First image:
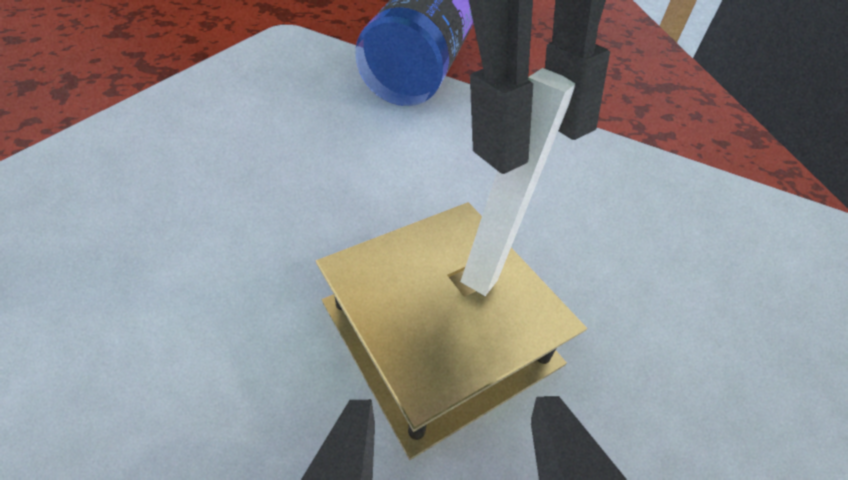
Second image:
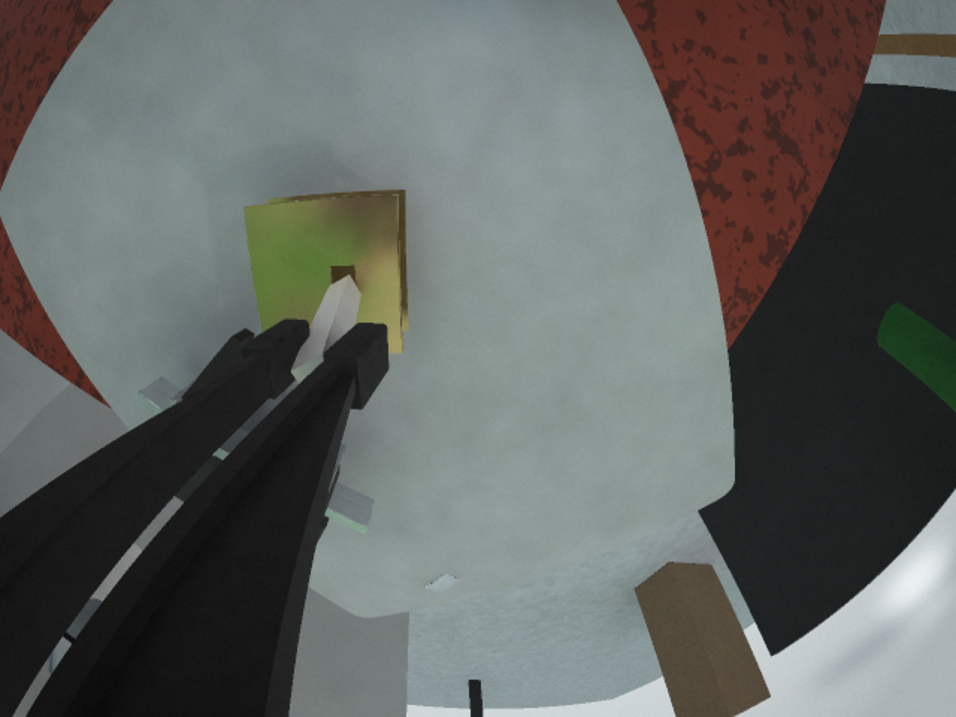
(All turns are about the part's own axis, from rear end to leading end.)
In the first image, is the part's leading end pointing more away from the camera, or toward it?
Away

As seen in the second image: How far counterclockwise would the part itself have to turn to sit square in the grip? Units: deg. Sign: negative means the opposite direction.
-26

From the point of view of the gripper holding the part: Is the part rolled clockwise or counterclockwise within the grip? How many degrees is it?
Counterclockwise, 26°

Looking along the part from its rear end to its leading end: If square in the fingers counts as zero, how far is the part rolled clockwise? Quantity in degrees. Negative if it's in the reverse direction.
-26

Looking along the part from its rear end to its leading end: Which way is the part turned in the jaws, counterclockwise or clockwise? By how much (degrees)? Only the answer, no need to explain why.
Counterclockwise, 26°
